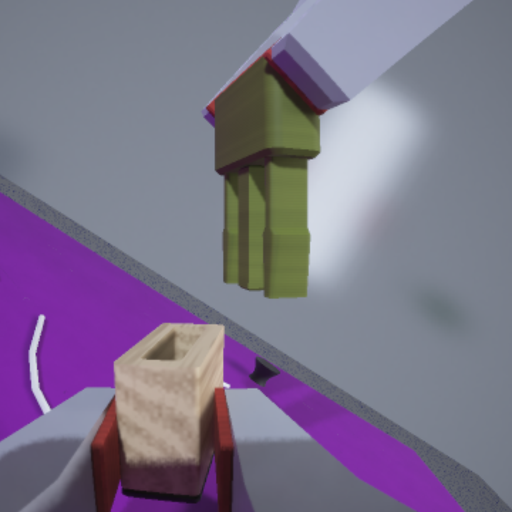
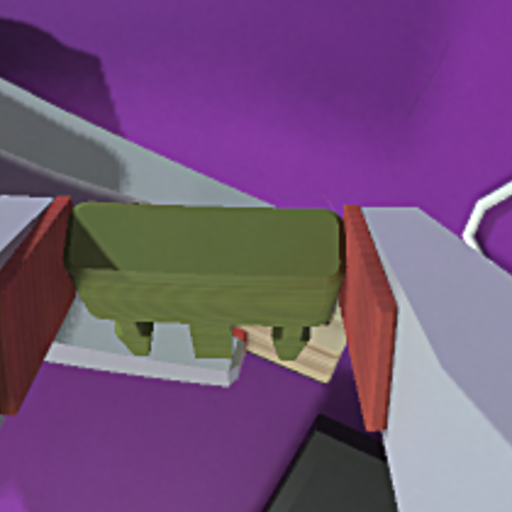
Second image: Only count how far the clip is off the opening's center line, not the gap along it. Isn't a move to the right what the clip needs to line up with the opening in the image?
Yes

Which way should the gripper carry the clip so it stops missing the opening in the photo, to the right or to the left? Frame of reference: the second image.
It should carry it to the right.

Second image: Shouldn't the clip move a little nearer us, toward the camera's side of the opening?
No

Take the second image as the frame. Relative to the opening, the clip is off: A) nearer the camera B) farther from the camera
A

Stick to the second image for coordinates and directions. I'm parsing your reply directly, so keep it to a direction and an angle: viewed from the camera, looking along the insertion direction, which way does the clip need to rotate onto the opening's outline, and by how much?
clockwise 23°
